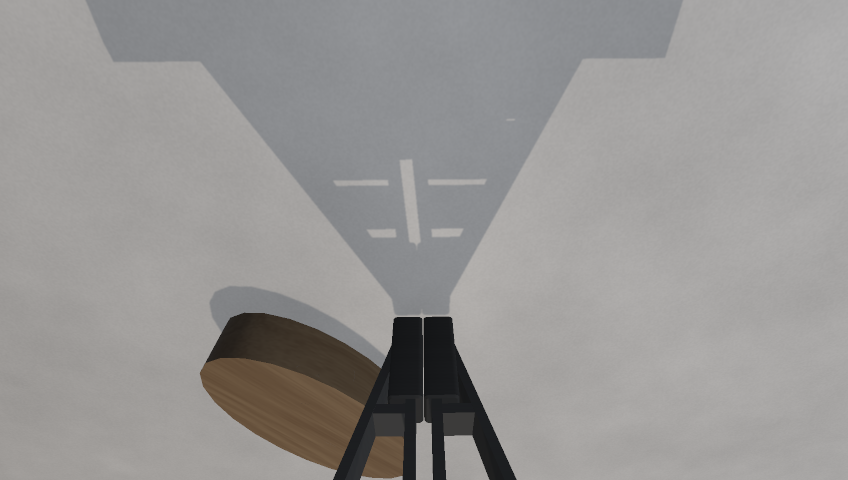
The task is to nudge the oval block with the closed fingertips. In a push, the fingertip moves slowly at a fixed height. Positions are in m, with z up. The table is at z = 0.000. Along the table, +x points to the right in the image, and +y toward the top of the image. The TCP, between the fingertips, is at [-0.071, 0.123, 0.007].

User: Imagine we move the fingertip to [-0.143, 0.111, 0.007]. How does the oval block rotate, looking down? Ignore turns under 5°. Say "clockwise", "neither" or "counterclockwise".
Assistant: counterclockwise
